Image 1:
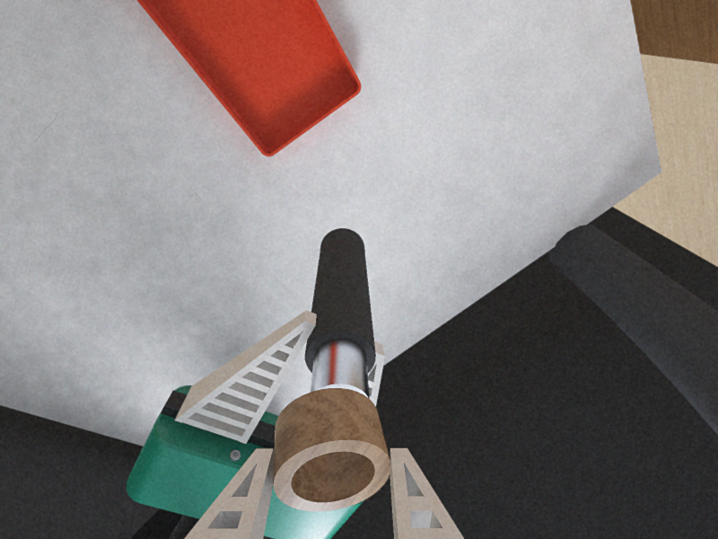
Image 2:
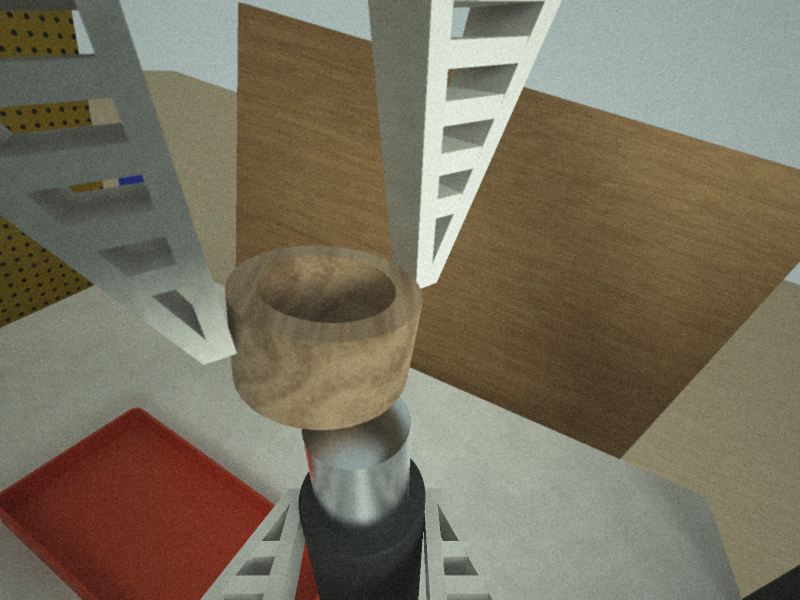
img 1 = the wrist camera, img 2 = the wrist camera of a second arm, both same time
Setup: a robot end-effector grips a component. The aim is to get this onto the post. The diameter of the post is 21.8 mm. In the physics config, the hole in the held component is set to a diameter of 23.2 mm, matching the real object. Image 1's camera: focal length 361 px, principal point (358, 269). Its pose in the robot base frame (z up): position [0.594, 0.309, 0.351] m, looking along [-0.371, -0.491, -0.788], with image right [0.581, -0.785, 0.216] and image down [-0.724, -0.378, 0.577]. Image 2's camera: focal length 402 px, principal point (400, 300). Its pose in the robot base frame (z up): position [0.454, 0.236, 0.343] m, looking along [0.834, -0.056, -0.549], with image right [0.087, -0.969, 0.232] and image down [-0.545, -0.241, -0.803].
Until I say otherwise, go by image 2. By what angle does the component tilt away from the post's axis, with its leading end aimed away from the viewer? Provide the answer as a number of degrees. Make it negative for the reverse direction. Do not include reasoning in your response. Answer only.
-1

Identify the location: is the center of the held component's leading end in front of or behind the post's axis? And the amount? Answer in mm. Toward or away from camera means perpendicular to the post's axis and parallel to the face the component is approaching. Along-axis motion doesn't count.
Behind, 5 mm

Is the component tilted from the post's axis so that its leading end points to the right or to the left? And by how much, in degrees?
Left, 8°

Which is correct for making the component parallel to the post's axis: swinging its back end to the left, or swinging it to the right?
Left

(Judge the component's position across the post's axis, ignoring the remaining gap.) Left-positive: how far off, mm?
5 mm
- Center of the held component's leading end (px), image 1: (327, 423)
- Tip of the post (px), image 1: (339, 406)
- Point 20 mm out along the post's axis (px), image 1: (338, 459)
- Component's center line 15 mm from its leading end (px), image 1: (332, 469)
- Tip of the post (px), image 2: (356, 421)
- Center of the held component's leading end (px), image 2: (323, 364)
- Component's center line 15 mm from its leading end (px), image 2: (327, 297)
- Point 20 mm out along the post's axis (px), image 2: (350, 343)
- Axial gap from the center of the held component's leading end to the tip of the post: 12 mm
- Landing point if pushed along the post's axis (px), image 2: (329, 407)
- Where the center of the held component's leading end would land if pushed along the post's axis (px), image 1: (329, 394)

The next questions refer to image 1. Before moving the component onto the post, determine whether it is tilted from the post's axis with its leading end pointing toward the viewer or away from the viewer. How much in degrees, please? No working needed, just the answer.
Toward, 1°

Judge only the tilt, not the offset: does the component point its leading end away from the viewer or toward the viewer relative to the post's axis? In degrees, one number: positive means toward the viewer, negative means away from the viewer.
1
